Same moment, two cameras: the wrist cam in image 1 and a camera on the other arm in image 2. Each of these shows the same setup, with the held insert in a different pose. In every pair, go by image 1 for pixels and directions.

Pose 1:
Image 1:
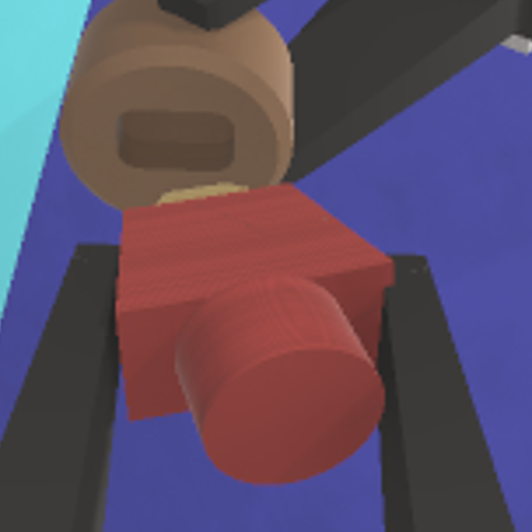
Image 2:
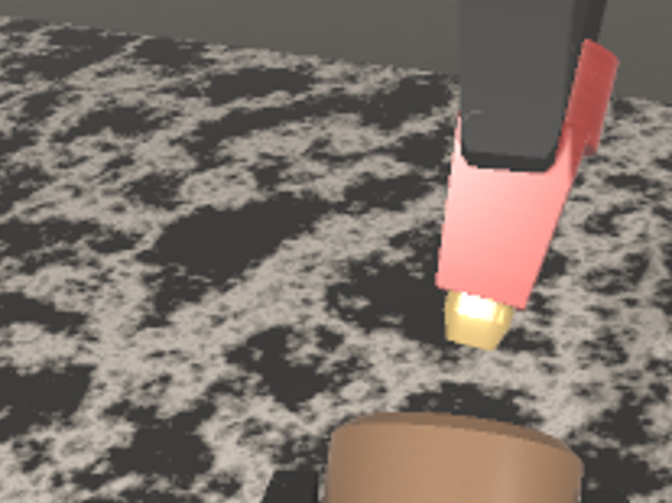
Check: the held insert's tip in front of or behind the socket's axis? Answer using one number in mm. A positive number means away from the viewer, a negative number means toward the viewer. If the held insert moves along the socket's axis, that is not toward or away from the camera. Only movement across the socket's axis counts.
0.8
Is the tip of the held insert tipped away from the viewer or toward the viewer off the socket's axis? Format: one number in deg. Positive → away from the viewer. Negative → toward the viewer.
11
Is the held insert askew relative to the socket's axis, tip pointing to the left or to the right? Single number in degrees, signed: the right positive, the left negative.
-16
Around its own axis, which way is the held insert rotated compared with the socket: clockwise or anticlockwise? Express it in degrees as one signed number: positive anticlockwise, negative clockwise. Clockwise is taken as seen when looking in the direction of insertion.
1
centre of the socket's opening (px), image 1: (175, 141)

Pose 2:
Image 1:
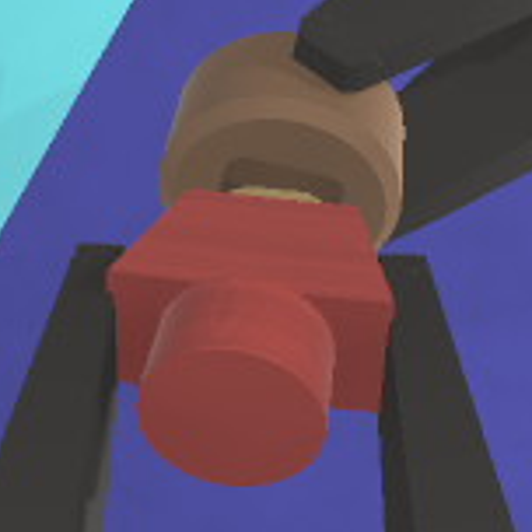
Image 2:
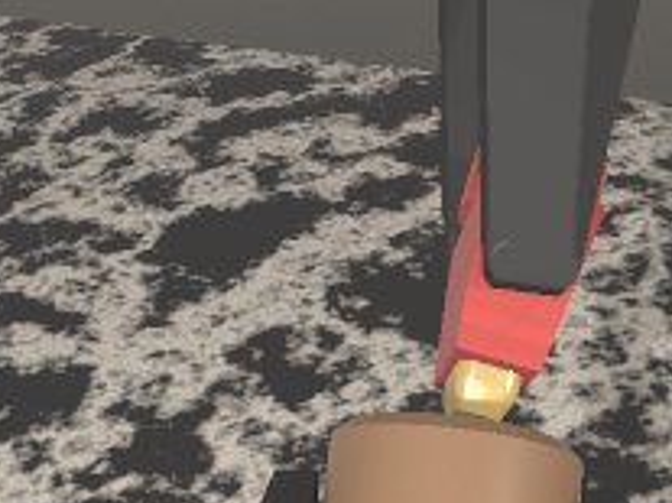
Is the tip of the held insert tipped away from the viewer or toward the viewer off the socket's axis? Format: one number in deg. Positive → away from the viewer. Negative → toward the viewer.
8
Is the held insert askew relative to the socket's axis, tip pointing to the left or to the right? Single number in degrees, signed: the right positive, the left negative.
2
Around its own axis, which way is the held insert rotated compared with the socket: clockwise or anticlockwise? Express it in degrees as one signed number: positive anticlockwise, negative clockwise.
10
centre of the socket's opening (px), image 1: (281, 196)

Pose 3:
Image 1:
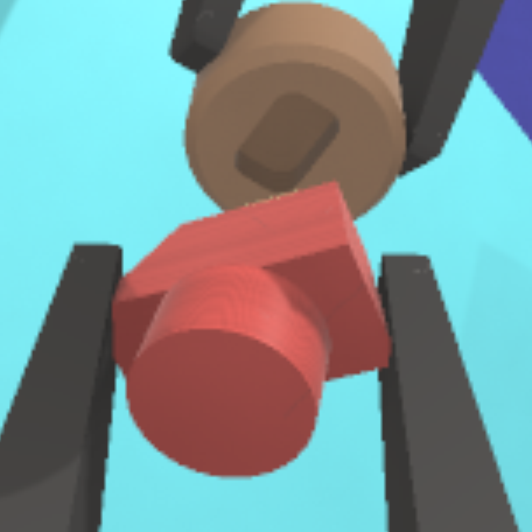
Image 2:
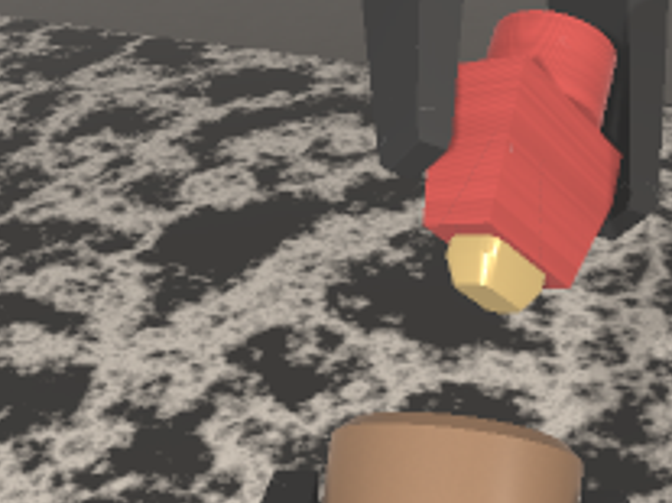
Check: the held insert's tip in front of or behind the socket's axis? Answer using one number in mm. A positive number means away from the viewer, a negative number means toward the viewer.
-0.1
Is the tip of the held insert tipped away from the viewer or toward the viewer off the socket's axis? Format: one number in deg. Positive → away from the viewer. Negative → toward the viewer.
4
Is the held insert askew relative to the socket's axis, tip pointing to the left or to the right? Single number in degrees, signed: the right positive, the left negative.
7
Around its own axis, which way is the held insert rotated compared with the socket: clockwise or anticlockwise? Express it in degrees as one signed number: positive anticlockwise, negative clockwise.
-34
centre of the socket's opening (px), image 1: (286, 143)

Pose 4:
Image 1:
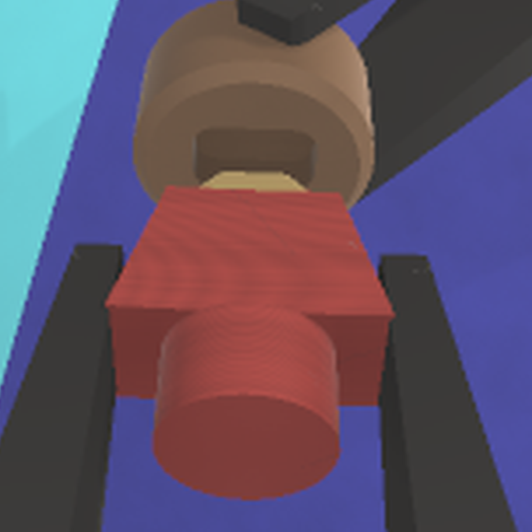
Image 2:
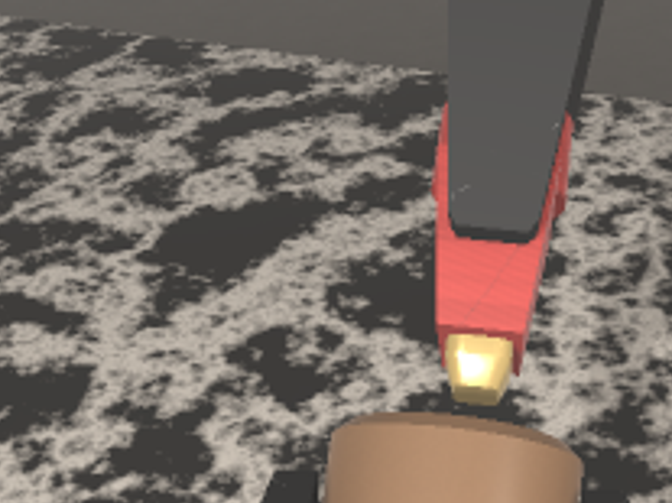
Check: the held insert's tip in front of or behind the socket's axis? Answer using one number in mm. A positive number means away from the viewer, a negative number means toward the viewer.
0.0
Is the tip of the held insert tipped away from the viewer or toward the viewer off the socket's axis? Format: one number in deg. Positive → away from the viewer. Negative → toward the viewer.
0
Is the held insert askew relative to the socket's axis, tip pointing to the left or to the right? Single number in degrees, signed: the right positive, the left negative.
0
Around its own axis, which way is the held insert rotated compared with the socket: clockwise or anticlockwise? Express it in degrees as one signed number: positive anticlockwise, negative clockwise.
0
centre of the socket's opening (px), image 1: (254, 159)
